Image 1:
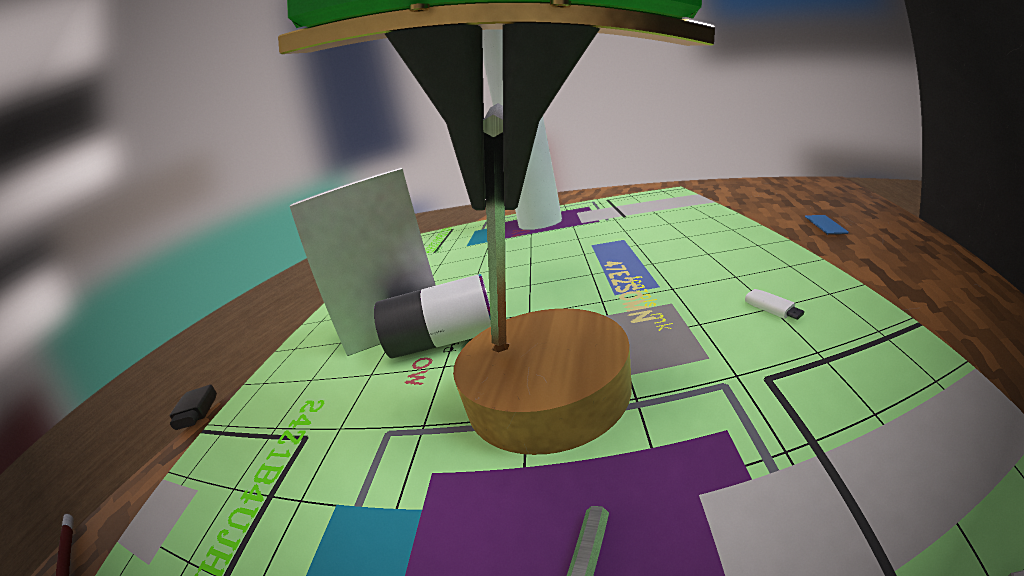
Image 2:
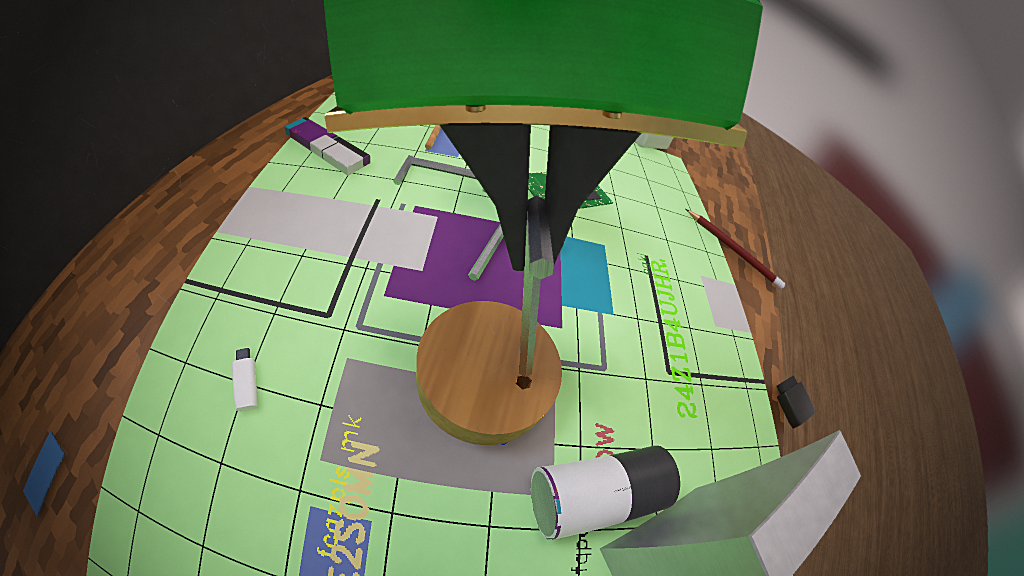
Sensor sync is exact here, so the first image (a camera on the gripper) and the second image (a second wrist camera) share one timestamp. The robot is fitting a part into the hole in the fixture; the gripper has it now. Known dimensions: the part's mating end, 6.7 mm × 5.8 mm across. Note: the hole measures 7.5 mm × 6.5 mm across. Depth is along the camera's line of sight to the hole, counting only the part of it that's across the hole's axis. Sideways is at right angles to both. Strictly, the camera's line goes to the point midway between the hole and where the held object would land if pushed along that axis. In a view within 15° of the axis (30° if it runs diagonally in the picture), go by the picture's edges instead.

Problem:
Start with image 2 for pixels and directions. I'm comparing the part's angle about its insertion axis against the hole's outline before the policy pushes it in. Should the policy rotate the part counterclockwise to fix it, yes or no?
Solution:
No.
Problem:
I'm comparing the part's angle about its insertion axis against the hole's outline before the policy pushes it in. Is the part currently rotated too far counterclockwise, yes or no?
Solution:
Yes.
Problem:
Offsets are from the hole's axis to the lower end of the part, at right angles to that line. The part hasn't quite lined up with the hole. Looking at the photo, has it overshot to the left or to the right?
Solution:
It has overshot to the left.
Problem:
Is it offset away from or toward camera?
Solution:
Away
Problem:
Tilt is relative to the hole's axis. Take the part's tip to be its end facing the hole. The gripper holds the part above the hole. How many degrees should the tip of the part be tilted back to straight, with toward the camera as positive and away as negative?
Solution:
-4°
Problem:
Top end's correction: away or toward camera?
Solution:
toward
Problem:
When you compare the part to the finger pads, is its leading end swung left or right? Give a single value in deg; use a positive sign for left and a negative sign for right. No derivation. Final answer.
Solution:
0
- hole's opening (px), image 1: (501, 346)
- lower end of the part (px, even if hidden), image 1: (499, 341)
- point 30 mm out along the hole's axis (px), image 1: (483, 280)
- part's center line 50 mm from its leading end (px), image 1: (495, 224)
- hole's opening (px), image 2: (523, 381)
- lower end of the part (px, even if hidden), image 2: (525, 371)
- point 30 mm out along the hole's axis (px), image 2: (542, 352)
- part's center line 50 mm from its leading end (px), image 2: (531, 289)
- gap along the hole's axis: 4.7 mm
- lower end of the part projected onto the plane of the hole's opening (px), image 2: (522, 375)
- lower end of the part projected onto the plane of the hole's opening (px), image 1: (501, 350)
